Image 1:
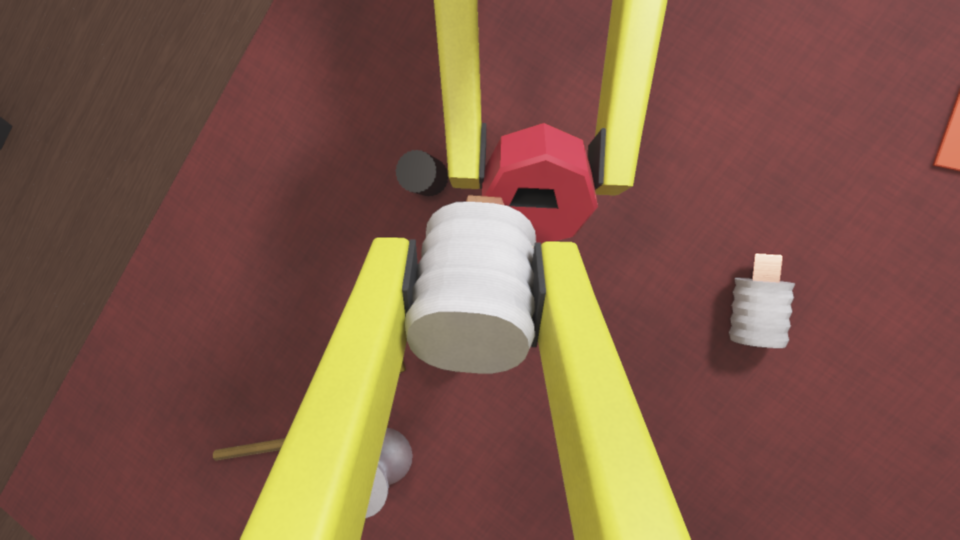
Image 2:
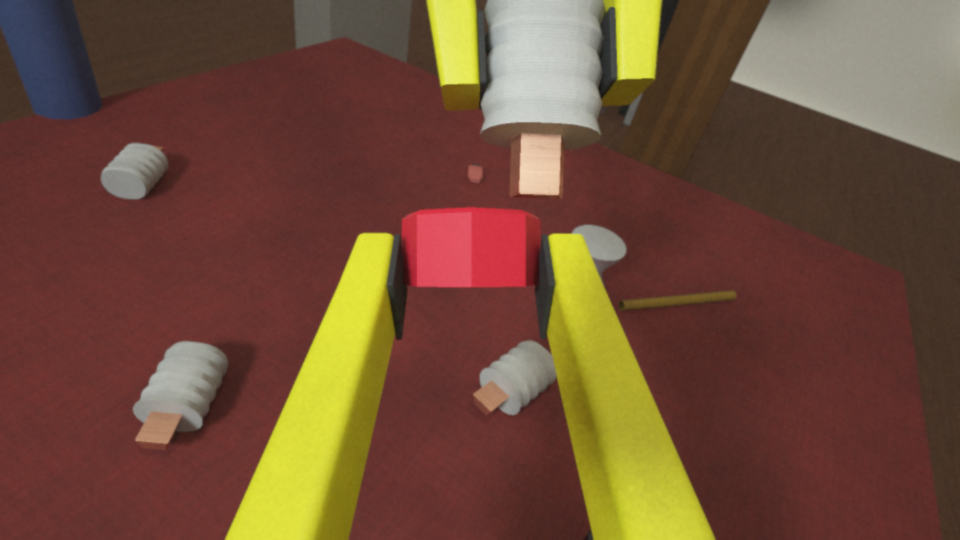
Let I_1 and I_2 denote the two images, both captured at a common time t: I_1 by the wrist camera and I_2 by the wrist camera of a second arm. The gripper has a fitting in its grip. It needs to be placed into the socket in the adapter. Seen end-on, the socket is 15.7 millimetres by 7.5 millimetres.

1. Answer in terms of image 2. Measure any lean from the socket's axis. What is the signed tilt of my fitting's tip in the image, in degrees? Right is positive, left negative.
-2°

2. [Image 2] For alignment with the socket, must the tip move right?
no

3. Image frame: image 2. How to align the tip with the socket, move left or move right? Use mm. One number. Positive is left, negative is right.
15.2

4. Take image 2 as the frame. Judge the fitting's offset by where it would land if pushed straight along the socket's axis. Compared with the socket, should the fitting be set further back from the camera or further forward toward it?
Further forward

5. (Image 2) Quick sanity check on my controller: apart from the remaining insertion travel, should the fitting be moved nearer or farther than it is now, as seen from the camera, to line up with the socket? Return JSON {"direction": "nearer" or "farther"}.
{"direction": "nearer"}

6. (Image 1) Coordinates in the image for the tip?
(484, 204)

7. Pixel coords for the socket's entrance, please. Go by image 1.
(534, 198)

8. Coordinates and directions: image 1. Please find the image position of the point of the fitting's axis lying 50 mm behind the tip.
(468, 339)

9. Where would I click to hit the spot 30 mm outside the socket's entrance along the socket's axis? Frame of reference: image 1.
(538, 267)

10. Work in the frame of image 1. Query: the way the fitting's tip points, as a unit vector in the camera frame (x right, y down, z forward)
[0.08, -0.72, 0.69]

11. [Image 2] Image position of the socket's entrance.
(478, 214)

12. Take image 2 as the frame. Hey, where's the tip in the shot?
(537, 196)

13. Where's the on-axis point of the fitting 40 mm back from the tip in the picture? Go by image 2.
(542, 42)

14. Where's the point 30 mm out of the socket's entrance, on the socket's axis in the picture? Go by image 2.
(478, 97)

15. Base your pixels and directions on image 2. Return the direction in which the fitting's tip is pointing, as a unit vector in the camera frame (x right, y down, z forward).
[-0.04, 1.00, -0.02]

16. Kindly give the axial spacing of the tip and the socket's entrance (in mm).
4.6 mm

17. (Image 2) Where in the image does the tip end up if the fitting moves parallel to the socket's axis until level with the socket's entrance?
(537, 214)

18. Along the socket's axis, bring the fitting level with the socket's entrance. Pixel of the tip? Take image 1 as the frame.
(485, 195)

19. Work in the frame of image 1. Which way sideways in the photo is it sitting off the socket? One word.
left

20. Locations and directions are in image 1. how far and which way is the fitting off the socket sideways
15.2 mm left
